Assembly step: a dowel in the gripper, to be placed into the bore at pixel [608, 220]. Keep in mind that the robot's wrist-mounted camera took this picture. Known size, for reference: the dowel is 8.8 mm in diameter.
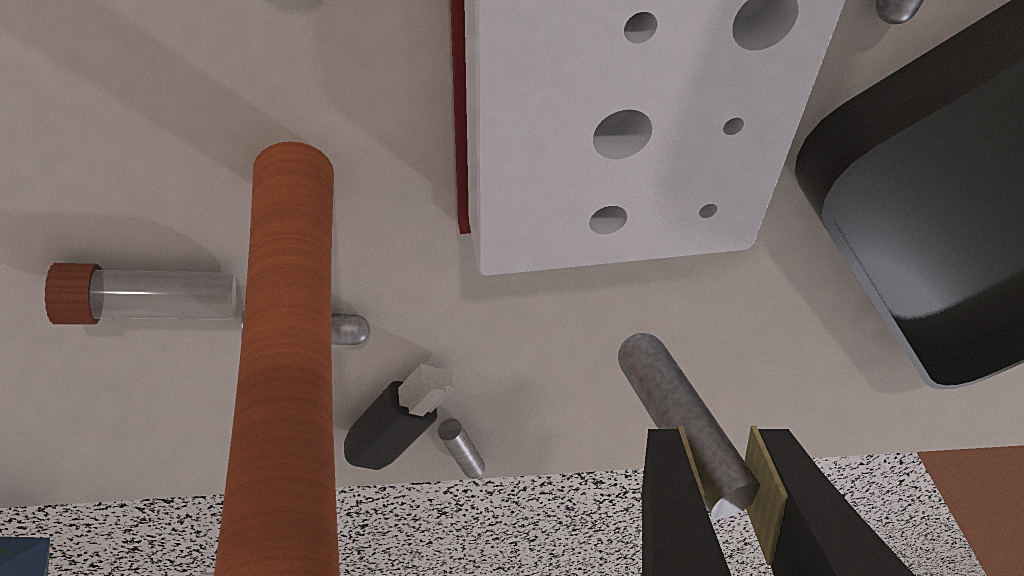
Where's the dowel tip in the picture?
(631, 340)
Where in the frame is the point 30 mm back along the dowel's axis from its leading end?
(718, 474)
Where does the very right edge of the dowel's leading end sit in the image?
(641, 335)
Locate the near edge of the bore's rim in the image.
(603, 207)
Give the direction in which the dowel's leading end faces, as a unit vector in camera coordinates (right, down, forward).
[-0.35, -0.66, 0.67]
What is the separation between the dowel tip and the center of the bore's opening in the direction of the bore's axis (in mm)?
43.5 mm
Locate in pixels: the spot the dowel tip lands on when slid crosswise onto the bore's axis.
(661, 372)
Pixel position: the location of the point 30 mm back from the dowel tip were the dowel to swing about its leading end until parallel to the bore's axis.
(681, 490)
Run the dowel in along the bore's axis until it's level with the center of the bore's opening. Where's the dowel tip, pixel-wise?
(580, 185)
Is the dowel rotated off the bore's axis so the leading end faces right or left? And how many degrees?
Left, 12°
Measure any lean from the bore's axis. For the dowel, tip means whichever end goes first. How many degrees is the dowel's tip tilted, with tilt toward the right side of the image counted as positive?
-12°
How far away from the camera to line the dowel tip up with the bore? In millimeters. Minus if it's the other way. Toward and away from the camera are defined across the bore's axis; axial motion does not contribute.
13.5
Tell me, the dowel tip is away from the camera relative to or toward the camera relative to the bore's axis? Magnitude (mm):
Toward, 13.5 mm
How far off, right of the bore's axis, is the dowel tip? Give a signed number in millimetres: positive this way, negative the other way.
-3.4
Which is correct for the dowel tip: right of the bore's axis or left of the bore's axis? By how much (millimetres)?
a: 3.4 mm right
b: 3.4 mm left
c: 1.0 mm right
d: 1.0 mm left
b
